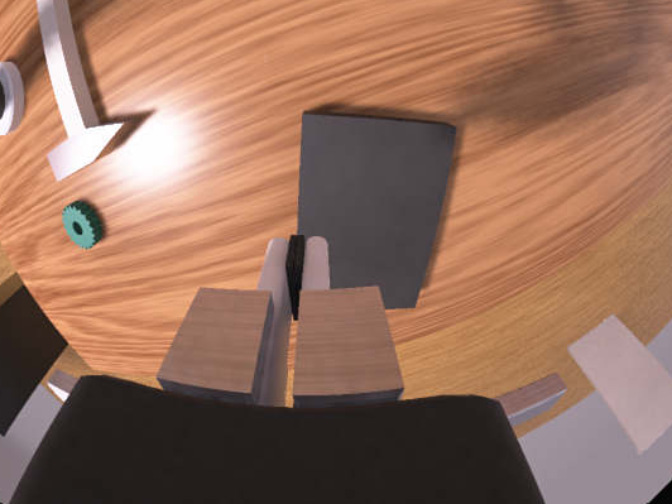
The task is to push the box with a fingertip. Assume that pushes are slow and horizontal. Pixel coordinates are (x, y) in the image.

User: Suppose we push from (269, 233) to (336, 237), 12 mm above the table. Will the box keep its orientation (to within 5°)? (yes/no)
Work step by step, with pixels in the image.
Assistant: In the image, it goes mostly right.
The center of mass is at (367, 224).
The push's line passes below the center of mass.
Pushing right, below the center of mass, turns it counterclockwise.
Answer: no
